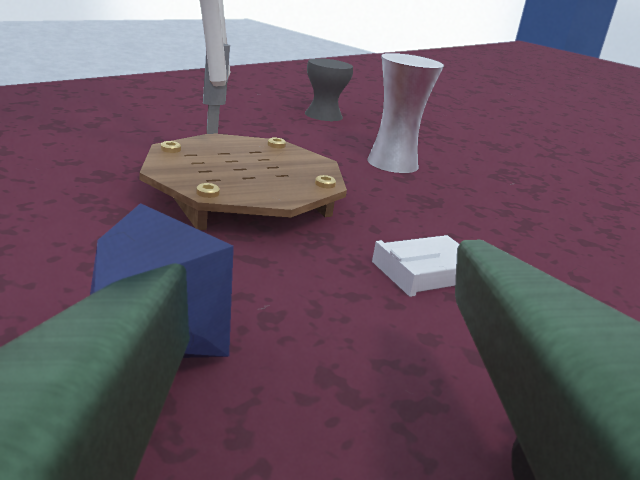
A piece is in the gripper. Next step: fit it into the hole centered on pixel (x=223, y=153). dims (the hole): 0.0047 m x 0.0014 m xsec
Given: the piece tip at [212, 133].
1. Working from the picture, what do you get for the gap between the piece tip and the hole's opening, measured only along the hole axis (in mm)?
4.1
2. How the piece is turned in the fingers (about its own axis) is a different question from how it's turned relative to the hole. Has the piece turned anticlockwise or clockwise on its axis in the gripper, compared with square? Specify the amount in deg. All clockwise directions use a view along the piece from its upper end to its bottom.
Can't tell exactly from this view: somewhere between 10° anticlockwise and 51° anticlockwise. A closer look or another angle would help.
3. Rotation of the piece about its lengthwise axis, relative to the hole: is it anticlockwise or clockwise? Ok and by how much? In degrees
Can't tell exactly from this view: somewhere between 20° clockwise and 22° anticlockwise. I'd look again from closer, or from another side.
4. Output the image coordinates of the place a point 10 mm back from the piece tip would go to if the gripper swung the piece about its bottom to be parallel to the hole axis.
[213, 106]
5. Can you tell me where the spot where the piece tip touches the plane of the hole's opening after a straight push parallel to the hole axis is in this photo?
[211, 143]
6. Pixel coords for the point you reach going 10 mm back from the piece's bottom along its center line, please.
[213, 107]
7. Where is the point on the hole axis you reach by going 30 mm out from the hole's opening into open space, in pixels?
[229, 69]
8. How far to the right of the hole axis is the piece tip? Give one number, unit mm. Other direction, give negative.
-4.7
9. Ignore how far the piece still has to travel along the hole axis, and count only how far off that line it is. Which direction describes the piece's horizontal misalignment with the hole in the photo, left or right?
Left
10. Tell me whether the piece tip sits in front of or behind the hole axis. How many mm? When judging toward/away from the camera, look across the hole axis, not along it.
9.8 mm behind
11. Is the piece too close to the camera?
No.
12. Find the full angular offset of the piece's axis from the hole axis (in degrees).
3
